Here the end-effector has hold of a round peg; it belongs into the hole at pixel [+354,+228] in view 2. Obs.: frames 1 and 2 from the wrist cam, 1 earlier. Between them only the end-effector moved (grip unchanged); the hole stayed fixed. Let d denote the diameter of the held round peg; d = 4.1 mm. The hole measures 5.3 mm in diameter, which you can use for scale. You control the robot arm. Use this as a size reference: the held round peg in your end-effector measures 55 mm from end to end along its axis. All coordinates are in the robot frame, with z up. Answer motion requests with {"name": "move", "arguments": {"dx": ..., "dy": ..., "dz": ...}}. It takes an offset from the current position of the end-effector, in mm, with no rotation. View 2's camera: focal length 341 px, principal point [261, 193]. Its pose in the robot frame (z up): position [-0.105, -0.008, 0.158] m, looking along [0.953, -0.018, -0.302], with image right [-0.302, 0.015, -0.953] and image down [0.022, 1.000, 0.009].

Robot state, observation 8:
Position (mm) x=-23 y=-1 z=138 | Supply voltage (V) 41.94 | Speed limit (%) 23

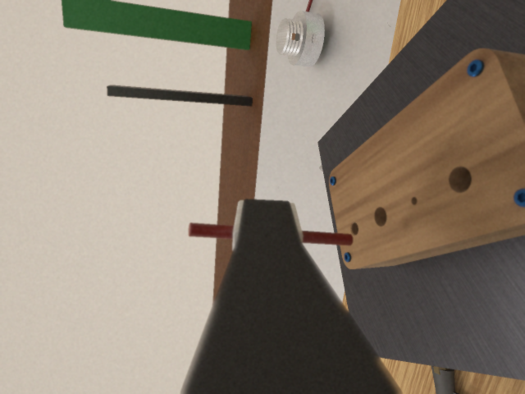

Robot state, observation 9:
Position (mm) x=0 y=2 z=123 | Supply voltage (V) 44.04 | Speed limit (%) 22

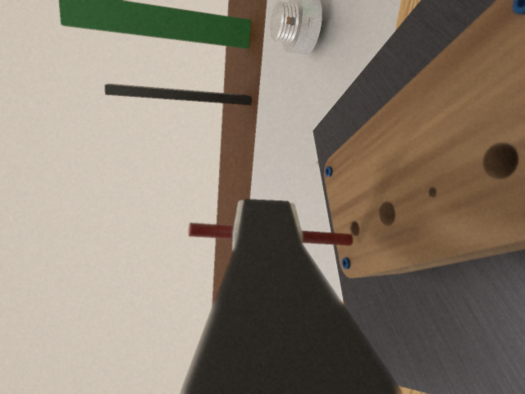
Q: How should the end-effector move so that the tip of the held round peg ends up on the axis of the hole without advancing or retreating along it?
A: {"name": "move", "arguments": {"dx": 1, "dy": -4, "dz": 0}}
